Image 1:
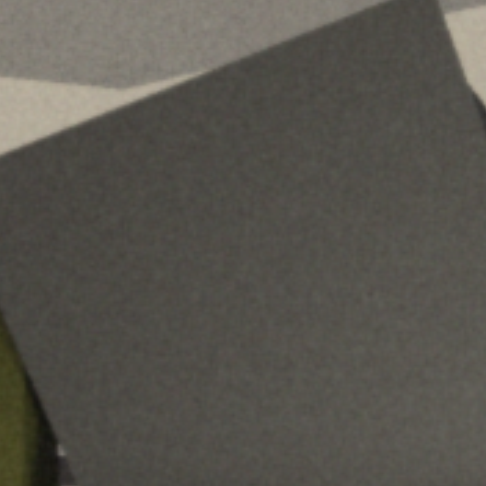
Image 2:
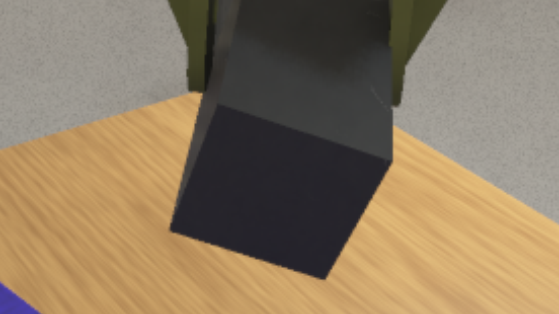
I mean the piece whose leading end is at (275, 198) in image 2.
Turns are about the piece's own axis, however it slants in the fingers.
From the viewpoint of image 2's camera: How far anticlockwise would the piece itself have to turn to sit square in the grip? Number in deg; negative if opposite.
+17
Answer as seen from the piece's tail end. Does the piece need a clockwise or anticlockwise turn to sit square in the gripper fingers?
Clockwise
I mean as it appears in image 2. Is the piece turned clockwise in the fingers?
Yes
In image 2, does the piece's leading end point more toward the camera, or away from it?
Toward
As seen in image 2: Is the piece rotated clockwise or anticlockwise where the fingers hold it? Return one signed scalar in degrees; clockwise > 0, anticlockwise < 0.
+17
